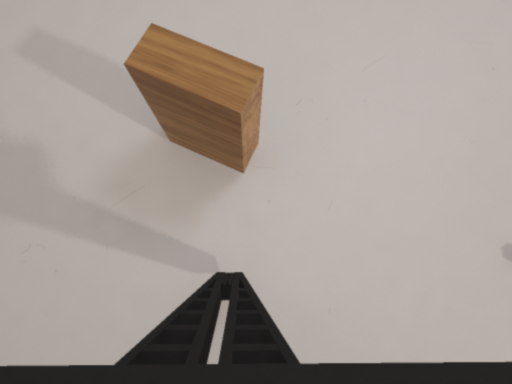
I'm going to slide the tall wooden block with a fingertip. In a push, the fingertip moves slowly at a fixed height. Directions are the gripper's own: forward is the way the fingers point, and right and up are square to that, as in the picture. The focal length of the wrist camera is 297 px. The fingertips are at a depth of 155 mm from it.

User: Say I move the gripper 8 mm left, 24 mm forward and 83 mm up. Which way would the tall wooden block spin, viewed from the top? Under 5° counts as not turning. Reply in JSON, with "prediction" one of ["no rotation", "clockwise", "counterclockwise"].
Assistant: {"prediction": "counterclockwise"}

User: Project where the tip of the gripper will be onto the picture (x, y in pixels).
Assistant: (218, 129)

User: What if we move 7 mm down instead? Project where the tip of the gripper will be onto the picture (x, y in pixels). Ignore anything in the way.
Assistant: (229, 292)

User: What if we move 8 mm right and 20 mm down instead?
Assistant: (243, 318)

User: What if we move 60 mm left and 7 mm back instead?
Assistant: (106, 284)
